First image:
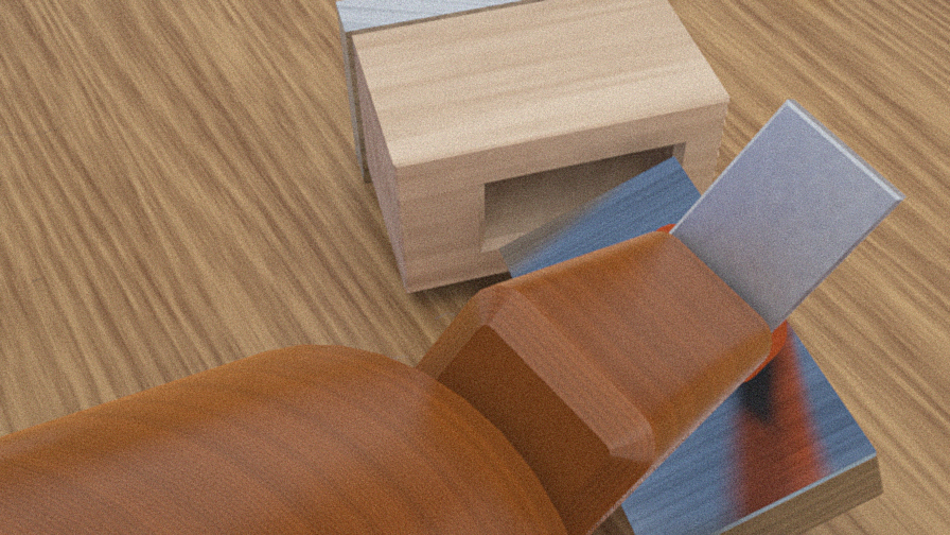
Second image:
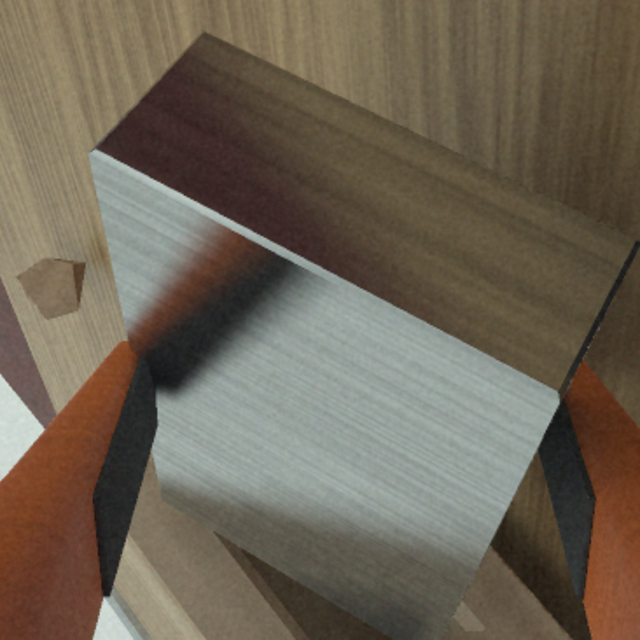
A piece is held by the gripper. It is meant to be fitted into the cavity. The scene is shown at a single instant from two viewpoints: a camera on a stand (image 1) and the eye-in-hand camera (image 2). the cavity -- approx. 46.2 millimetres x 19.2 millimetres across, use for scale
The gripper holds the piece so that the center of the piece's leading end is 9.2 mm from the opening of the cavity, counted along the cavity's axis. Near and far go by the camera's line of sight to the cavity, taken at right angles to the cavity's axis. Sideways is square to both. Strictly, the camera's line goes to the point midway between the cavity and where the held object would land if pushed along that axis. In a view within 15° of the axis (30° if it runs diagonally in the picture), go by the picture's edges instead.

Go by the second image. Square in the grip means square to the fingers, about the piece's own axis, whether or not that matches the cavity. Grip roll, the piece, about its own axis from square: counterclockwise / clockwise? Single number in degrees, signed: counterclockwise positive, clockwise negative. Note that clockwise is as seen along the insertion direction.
-30
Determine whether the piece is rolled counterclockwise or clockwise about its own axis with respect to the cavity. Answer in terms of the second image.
Counterclockwise
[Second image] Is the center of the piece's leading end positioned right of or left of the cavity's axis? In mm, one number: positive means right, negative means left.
-0.6
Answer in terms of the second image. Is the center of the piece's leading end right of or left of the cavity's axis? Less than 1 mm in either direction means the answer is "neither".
neither
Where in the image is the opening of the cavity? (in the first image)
(581, 198)
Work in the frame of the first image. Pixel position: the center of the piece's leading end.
(595, 223)
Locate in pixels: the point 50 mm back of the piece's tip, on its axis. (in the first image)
(690, 389)
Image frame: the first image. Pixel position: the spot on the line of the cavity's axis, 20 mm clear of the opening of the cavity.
(610, 259)
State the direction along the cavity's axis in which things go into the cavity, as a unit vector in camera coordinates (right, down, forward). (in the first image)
[-0.26, -0.73, 0.63]
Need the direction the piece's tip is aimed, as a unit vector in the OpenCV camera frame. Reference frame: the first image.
[-0.31, -0.69, 0.65]
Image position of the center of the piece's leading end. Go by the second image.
(323, 528)
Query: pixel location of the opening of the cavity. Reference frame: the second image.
(321, 546)
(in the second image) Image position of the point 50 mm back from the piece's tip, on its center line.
(342, 372)
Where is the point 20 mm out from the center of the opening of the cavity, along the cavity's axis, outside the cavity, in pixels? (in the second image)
(336, 501)
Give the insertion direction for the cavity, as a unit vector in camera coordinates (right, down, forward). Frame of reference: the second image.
[-0.13, 0.55, 0.83]
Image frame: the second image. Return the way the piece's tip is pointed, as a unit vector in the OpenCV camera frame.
[-0.07, 0.56, 0.82]
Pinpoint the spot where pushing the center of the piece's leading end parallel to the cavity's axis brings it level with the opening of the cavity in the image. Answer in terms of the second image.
(317, 547)
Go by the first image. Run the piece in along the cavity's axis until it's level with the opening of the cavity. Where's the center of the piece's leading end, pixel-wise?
(582, 196)
